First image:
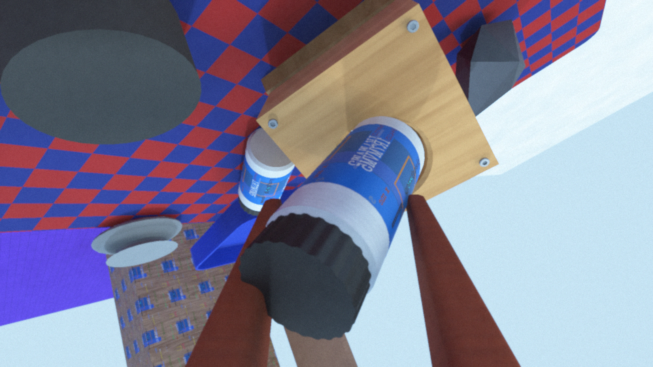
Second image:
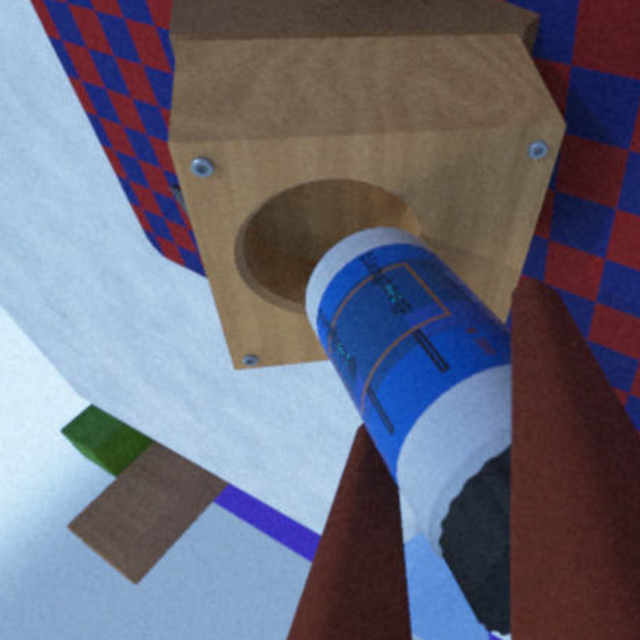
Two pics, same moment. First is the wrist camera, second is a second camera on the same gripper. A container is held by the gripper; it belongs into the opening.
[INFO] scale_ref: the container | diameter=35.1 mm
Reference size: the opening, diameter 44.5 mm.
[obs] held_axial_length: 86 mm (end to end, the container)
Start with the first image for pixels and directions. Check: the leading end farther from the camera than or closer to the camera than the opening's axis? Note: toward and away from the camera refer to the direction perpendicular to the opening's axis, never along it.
closer

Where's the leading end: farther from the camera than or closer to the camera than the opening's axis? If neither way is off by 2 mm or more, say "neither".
closer

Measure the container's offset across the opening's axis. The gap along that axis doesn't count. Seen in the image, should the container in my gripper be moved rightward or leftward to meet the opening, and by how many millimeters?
Leftward, 2.8 mm

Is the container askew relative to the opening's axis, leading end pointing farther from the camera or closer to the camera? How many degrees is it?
farther, 7°

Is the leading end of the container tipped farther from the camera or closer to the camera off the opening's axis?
farther

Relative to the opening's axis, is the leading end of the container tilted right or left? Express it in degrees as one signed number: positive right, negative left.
21

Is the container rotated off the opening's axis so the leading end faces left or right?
right

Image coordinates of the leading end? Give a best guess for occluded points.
[385, 152]

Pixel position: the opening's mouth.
[381, 164]

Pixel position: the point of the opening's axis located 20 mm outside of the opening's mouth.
[386, 187]

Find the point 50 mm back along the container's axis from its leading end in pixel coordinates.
[344, 215]

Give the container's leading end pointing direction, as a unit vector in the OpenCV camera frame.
[0.40, -0.49, 0.77]

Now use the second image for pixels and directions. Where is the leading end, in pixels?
[371, 288]

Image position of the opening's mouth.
[334, 255]

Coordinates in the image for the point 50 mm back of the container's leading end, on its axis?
[463, 412]

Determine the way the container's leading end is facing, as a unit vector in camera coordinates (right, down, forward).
[-0.41, -0.53, 0.74]

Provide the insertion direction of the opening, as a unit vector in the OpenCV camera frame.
[-0.17, -0.80, 0.58]

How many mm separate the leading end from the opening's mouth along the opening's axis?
7.0 mm

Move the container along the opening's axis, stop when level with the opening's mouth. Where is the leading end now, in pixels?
[367, 268]

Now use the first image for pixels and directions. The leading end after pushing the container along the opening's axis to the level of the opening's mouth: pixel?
[383, 145]
